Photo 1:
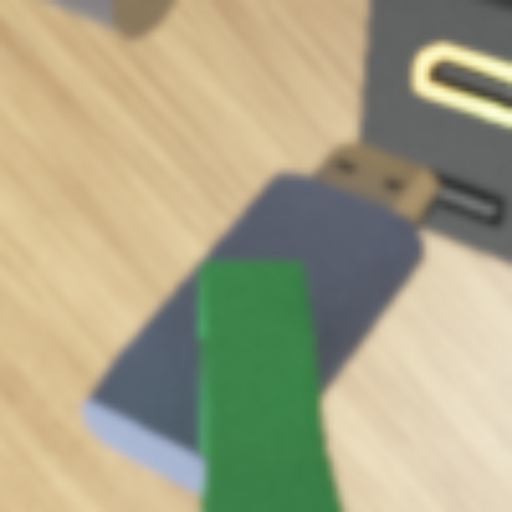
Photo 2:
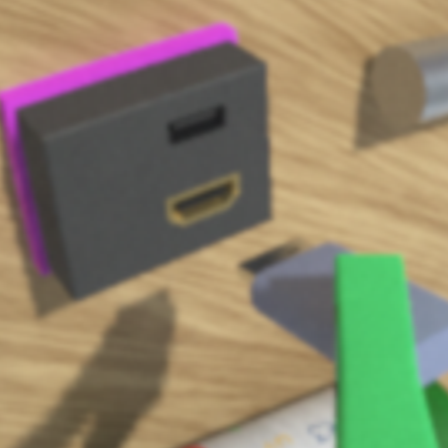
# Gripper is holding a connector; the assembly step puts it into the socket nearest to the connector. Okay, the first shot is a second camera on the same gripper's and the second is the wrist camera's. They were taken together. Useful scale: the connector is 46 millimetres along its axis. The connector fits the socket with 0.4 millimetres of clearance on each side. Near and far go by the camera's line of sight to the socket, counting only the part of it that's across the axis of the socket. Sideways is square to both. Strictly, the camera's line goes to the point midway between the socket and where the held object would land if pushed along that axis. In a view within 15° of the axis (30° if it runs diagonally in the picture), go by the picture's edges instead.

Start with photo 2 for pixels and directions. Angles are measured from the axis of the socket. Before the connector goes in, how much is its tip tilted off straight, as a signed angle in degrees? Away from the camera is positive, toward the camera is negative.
+10°
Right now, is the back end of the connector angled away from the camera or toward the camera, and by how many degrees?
Toward the camera, 10 degrees
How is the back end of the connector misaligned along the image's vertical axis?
Tilted up
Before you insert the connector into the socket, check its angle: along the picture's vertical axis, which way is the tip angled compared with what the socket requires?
Down
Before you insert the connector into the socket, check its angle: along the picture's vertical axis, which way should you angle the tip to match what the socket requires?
Up
